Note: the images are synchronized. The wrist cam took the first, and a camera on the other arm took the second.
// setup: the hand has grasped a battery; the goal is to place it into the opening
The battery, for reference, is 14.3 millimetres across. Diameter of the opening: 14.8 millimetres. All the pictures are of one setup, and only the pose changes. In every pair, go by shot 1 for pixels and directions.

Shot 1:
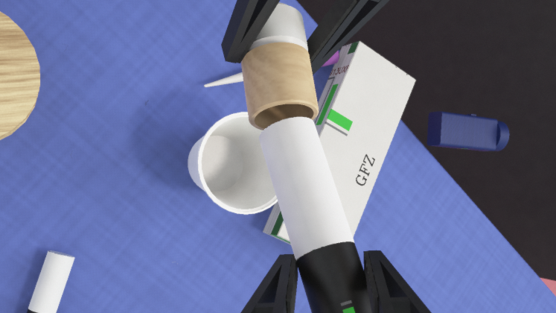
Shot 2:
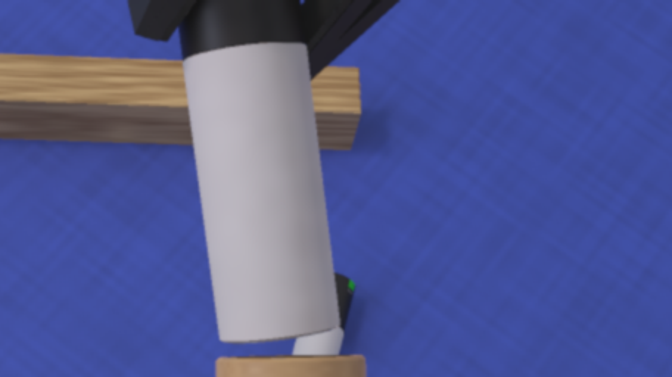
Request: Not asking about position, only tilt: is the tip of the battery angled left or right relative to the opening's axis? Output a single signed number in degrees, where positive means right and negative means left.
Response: -8
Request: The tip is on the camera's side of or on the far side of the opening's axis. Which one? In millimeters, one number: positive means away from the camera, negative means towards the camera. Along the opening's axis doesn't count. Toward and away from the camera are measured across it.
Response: +2.1

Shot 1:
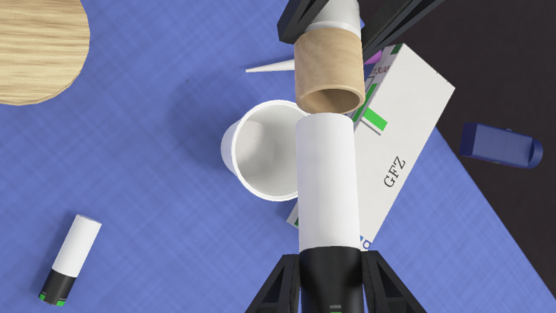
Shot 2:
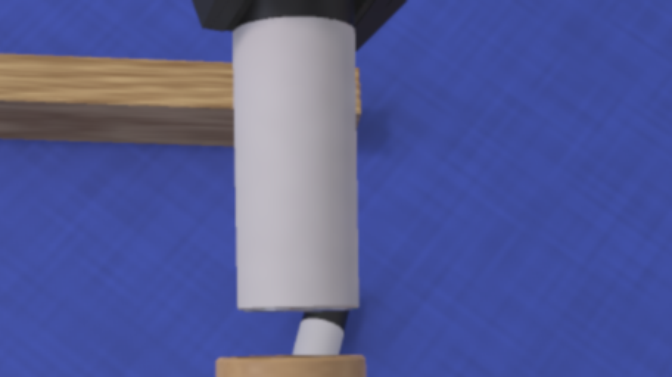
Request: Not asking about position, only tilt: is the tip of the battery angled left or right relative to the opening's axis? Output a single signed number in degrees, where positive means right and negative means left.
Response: 0
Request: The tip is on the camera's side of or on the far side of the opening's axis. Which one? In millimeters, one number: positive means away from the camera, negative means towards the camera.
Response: +0.8

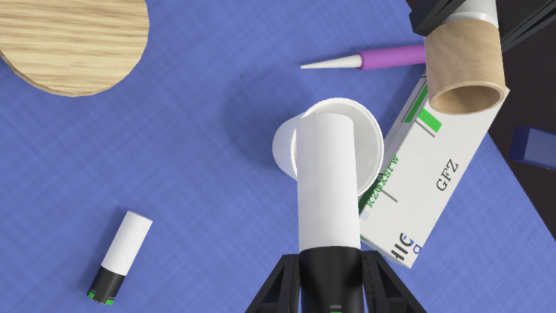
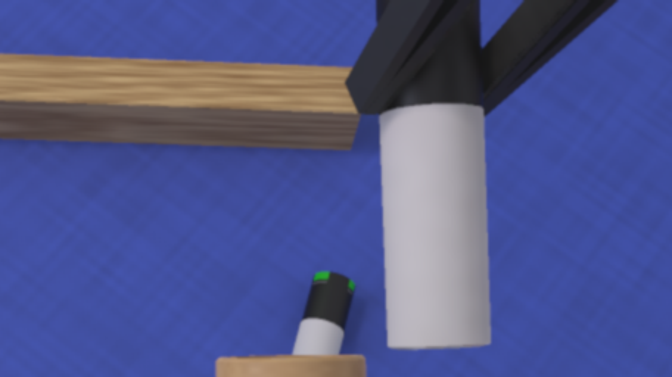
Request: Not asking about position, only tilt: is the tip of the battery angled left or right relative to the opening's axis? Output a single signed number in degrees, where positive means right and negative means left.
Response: -2
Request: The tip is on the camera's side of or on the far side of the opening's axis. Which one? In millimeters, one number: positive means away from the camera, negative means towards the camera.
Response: +7.1

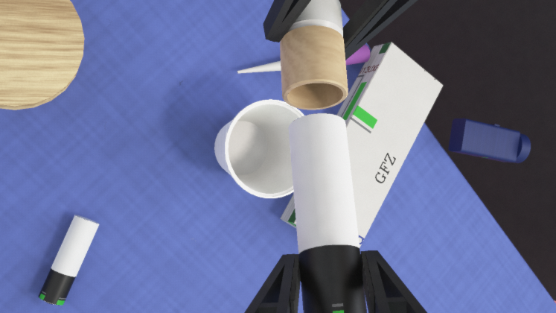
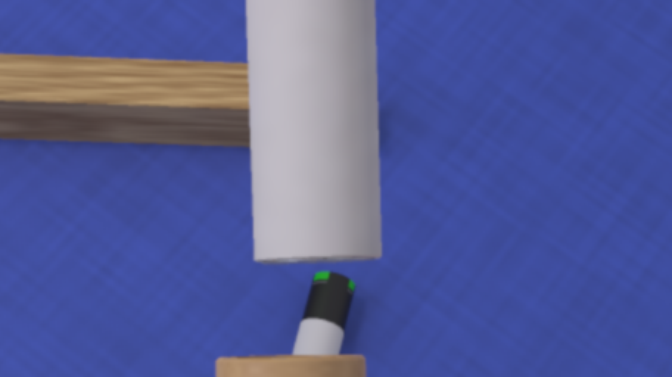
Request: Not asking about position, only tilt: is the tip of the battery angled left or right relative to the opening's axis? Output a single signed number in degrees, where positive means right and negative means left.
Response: -2
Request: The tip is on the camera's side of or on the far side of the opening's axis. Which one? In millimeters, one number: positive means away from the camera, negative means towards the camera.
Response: -5.6
